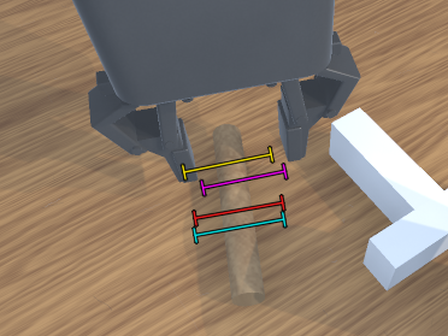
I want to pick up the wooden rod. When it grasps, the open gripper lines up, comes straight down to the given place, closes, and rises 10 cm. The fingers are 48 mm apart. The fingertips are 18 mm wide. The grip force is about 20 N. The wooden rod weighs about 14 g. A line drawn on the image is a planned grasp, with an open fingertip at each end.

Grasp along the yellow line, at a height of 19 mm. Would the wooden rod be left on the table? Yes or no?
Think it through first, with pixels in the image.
Open fingertips: (184, 172) and (271, 154)
Way in: clear.
Between the pads: nothing. They close 3 mm short of it.
Answer: Yes
